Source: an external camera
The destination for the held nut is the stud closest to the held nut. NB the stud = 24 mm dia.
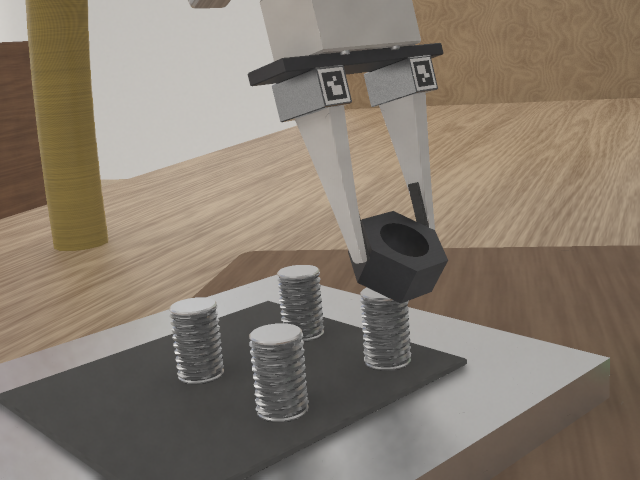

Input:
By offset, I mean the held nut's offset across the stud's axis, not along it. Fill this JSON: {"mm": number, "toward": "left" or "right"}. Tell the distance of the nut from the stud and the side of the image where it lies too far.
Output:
{"mm": 3.1, "toward": "right"}

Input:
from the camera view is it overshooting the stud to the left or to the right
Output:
to the right

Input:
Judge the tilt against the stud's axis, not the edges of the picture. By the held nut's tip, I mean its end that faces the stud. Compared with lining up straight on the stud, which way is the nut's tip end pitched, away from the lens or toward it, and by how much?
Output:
Away from the lens, 22°

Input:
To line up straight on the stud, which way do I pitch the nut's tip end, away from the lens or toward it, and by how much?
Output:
Toward the lens, 22°

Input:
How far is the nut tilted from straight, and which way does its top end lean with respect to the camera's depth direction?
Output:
22 degrees, top end toward the camera

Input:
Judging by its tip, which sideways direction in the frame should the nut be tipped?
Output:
Right

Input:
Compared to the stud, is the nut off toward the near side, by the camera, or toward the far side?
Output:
Toward the near side, 3.5 mm.

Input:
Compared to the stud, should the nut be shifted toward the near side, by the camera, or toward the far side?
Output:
Toward the far side, 3.5 mm.

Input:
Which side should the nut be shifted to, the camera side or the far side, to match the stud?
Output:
The far side, 3.5 mm.
